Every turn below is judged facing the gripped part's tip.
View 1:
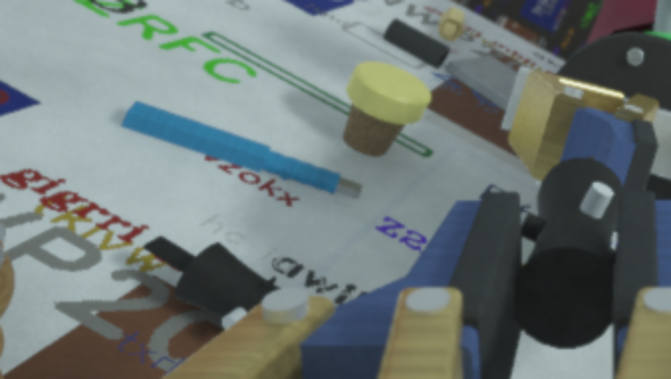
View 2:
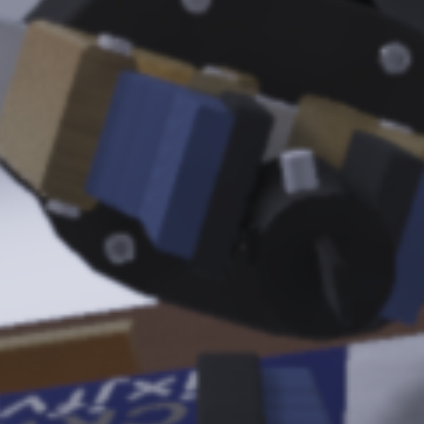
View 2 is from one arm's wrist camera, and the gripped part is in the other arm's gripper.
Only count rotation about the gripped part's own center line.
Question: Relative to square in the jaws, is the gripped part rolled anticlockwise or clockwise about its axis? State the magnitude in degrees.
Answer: anticlockwise, 27°

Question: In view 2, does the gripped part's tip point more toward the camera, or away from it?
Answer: toward
